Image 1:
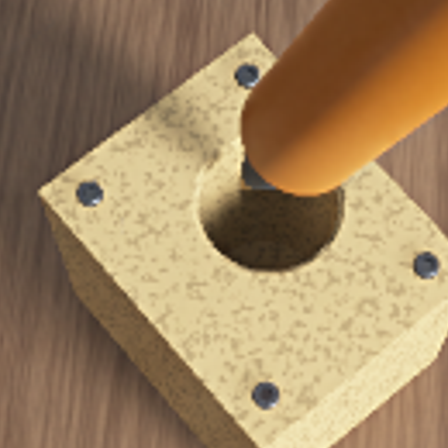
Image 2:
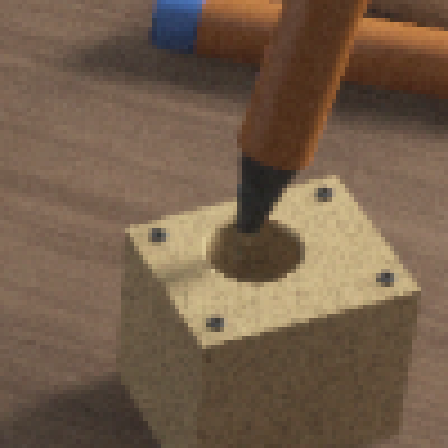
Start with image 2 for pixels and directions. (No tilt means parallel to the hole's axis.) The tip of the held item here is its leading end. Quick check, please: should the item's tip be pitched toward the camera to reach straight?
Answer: No

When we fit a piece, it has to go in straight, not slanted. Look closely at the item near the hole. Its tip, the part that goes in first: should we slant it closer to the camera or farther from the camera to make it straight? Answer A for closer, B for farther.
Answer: B

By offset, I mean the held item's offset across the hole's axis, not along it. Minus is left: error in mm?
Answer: -3.4 mm

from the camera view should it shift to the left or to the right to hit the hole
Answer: to the right

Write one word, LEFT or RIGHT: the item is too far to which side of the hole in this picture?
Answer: LEFT

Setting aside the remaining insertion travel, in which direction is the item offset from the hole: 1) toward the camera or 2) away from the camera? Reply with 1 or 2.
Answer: 1

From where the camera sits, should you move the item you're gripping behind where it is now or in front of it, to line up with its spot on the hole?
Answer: Behind

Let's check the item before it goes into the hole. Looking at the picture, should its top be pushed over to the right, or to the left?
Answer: Left
